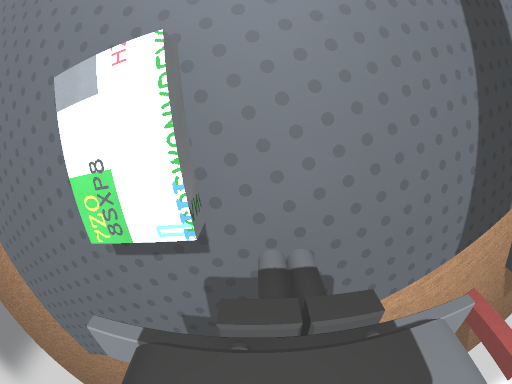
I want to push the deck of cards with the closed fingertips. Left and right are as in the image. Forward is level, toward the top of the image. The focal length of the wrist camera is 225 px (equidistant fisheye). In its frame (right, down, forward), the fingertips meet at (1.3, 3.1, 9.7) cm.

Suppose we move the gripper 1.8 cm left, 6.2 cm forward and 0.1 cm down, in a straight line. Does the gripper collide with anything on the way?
No
